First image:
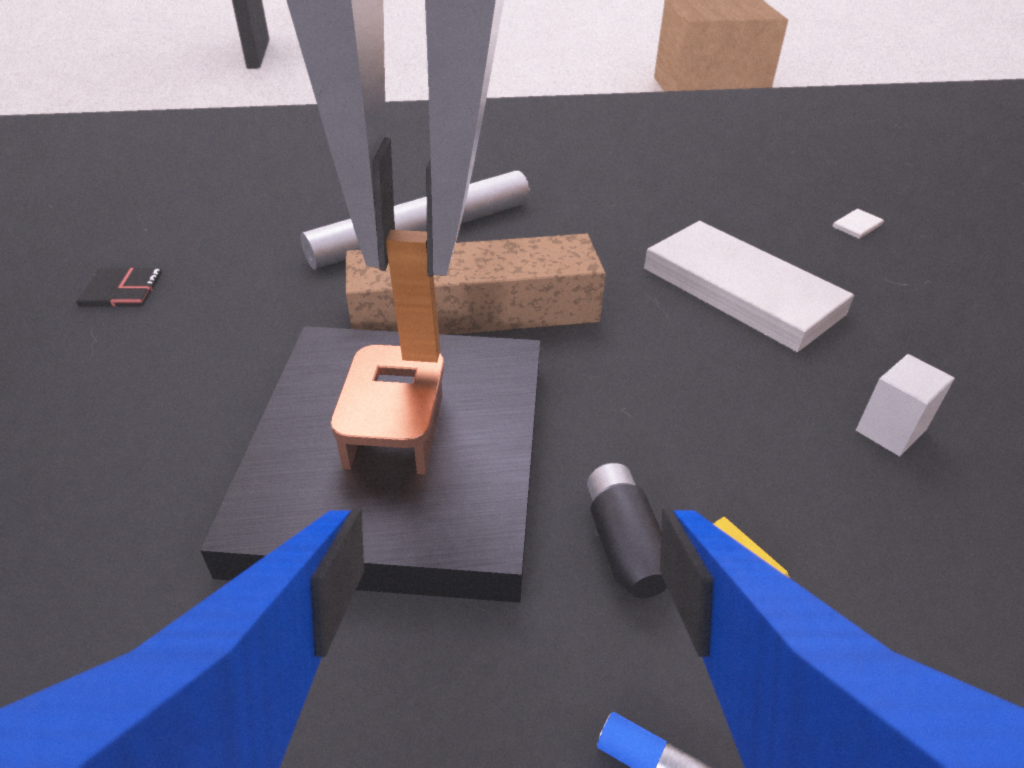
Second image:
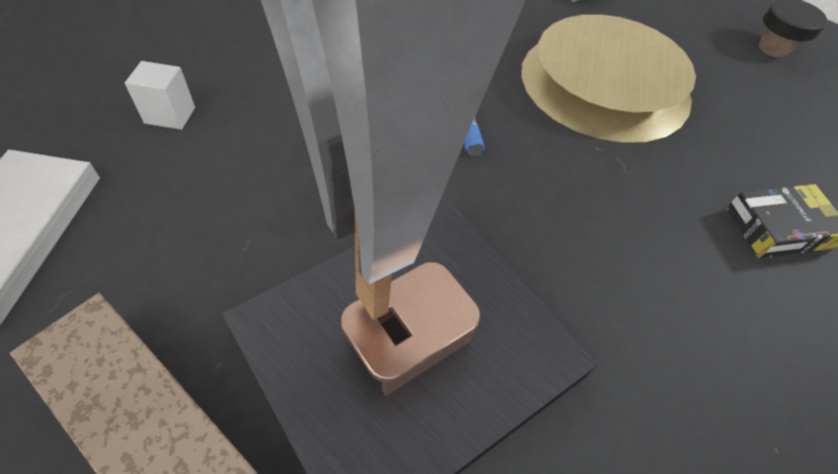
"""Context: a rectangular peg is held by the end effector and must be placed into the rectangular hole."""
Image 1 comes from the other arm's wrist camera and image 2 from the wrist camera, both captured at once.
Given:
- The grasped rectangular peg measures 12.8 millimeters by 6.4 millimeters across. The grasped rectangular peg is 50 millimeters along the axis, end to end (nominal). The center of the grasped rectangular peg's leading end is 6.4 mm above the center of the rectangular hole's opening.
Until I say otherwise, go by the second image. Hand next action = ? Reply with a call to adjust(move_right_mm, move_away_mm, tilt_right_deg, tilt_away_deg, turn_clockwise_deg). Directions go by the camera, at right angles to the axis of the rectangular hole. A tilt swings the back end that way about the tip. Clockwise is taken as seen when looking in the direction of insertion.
adjust(8.4, -5.8, -1, 0, -2)
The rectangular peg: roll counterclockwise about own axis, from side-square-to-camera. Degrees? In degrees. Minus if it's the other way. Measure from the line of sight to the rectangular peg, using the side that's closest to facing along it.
32
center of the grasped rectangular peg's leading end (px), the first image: (421, 355)
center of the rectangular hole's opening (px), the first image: (395, 374)
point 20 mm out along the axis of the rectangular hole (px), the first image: (389, 330)
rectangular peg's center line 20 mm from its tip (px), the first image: (416, 311)
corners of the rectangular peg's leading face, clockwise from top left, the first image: (406, 348), (440, 351), (437, 362), (402, 360)
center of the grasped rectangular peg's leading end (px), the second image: (371, 302)
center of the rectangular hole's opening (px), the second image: (393, 325)
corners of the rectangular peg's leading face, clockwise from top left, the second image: (355, 293), (370, 285), (388, 312), (373, 320)
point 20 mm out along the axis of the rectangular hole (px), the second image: (395, 299)
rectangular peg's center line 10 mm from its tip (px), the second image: (372, 289)
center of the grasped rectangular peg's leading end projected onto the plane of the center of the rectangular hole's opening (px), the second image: (371, 310)
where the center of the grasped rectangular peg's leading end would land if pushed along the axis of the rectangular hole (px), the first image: (422, 369)
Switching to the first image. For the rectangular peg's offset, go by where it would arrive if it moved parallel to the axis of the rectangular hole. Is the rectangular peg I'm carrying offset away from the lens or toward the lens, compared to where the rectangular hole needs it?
It's offset away from the lens.
